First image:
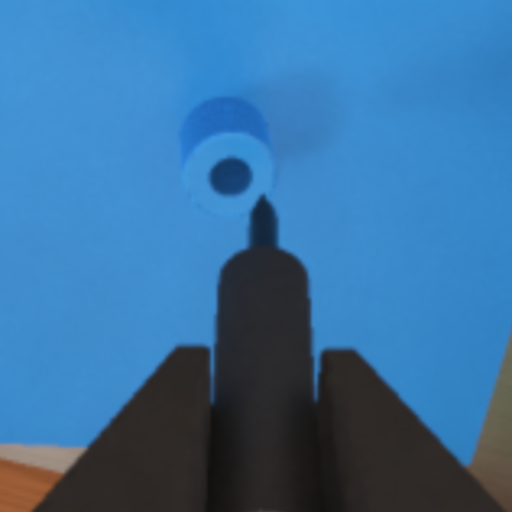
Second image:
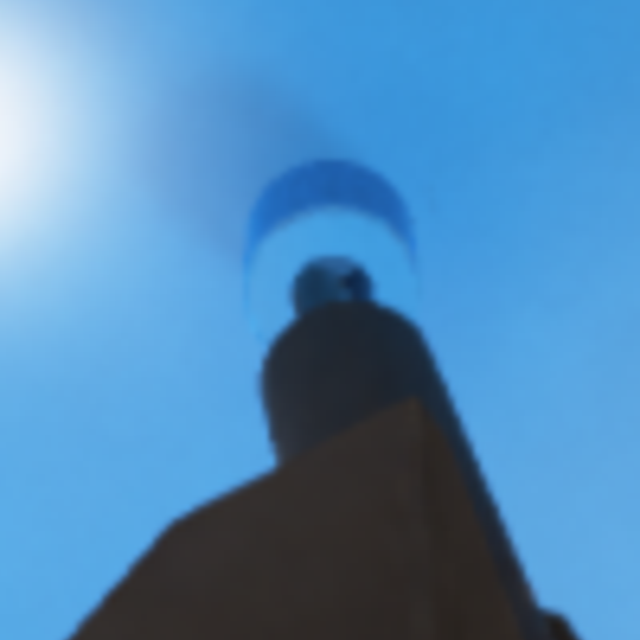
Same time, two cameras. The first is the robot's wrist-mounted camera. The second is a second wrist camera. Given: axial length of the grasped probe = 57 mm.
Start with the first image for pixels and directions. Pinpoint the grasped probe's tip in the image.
(263, 194)
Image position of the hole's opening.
(230, 177)
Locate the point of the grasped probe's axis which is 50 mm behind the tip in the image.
(263, 504)
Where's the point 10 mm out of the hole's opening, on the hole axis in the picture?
(237, 216)
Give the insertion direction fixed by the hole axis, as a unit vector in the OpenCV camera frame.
[-0.03, -0.55, 0.84]
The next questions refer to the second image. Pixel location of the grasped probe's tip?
(309, 264)
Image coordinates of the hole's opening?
(332, 294)
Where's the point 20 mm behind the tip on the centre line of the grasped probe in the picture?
(352, 395)
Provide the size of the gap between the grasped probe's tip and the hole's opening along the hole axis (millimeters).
4 mm
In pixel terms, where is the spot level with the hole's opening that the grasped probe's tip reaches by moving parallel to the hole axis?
(309, 244)
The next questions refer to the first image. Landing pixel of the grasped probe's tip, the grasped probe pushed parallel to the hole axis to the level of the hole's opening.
(260, 179)
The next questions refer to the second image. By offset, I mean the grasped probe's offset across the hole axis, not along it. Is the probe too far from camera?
No
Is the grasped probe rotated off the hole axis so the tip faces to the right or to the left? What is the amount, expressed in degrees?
left, 6.0°
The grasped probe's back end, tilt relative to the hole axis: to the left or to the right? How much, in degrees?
right, 6.0°
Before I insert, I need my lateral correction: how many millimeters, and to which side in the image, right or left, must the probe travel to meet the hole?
1 mm, right
